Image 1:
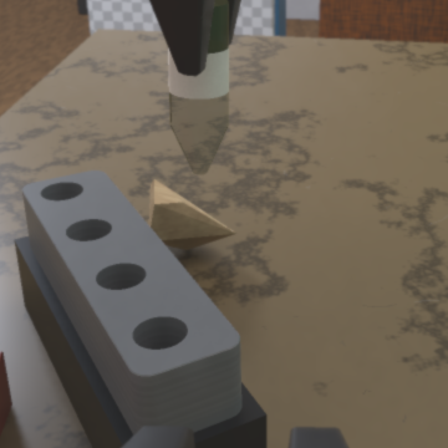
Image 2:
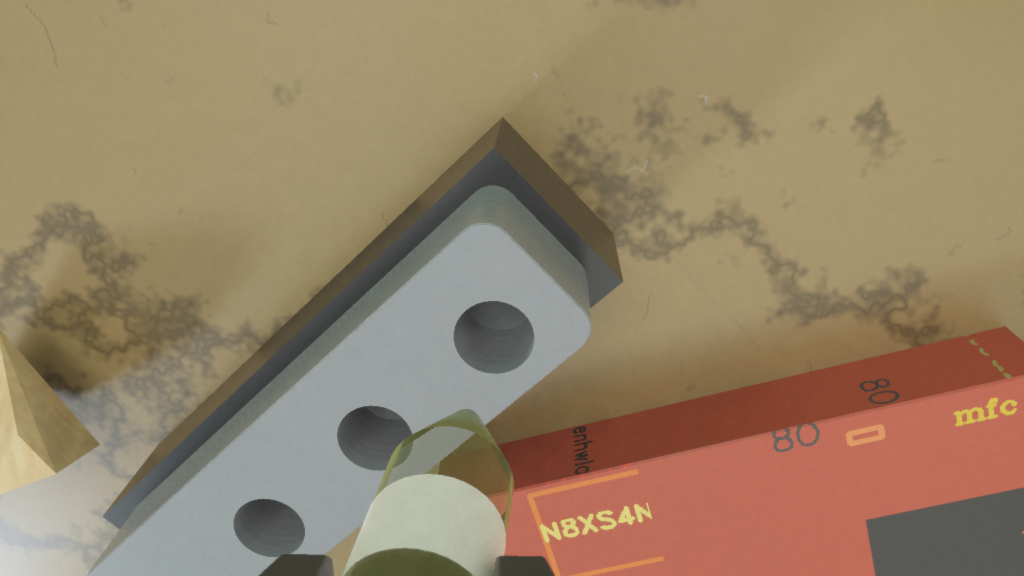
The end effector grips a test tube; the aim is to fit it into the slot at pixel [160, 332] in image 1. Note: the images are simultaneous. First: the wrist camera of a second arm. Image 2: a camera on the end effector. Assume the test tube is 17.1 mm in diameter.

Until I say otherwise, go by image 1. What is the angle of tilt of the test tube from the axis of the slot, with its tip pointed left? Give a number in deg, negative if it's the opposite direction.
2

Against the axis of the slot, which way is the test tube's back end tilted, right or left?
right
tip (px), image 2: [466, 421]
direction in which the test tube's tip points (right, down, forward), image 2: [0.09, -0.37, 0.92]
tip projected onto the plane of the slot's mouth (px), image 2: [493, 268]
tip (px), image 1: [200, 172]

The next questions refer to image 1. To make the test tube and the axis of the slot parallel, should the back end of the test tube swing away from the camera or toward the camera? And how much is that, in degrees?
2° toward

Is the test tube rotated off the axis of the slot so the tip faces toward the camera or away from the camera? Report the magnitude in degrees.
2° toward
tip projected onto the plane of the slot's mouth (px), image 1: [207, 339]
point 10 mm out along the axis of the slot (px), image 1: [158, 307]
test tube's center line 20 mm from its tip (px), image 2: [443, 503]
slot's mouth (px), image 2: [493, 338]
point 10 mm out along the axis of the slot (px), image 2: [490, 358]
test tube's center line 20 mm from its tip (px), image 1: [199, 109]

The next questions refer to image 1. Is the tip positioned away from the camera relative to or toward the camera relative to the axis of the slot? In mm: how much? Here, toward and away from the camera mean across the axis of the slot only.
7 mm toward

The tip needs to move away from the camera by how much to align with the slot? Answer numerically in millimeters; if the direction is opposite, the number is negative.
7

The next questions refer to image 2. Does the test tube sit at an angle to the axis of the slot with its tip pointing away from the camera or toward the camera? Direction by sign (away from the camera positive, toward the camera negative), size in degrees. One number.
0
